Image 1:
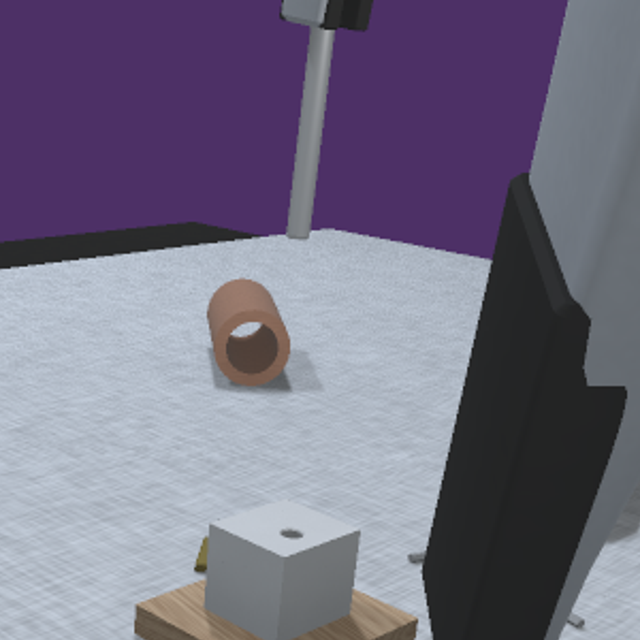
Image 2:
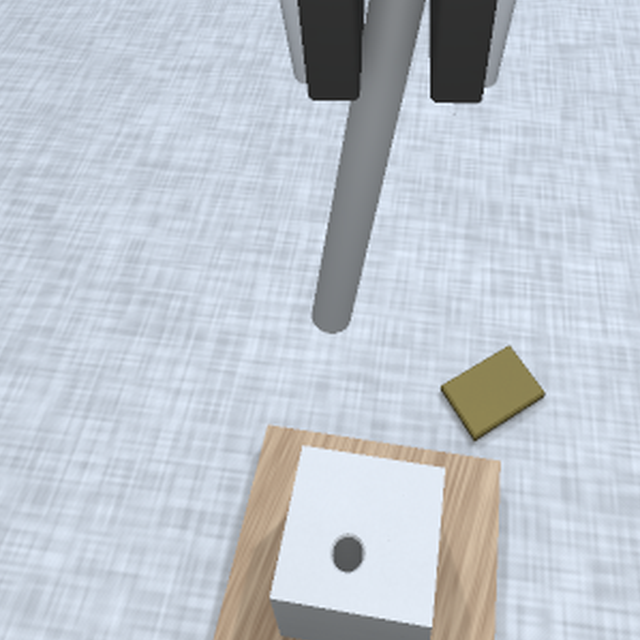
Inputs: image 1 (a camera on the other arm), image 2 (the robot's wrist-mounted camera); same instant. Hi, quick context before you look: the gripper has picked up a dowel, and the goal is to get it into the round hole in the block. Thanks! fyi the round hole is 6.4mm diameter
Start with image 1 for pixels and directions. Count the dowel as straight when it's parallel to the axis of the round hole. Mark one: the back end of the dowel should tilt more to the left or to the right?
left

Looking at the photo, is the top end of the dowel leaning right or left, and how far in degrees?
Right, 1.7°

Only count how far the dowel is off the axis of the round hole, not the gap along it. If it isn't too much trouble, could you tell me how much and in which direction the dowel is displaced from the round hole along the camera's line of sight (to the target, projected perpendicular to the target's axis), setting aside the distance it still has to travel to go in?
3.0 mm away from the camera

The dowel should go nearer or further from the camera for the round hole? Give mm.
Nearer, 3.0 mm.

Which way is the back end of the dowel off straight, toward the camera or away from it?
Away from the camera, by 9.5°.

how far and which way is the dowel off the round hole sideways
6.1 mm left
